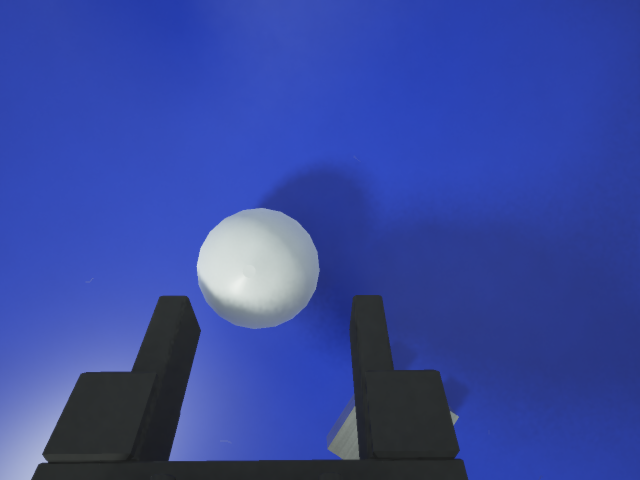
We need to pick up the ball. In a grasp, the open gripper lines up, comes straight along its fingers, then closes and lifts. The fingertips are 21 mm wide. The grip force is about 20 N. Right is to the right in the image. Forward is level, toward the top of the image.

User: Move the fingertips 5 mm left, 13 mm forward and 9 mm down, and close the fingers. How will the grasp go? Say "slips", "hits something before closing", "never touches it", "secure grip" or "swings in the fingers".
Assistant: secure grip
